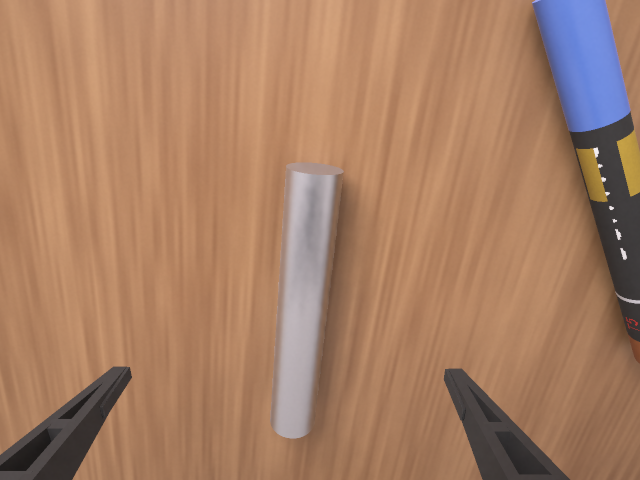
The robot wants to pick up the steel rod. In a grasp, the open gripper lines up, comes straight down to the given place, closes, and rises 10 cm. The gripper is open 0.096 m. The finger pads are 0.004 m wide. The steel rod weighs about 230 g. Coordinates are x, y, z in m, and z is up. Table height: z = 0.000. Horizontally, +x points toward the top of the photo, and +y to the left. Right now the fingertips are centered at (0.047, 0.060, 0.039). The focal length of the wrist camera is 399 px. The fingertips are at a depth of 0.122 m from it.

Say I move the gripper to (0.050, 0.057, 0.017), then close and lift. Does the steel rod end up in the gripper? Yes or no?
No
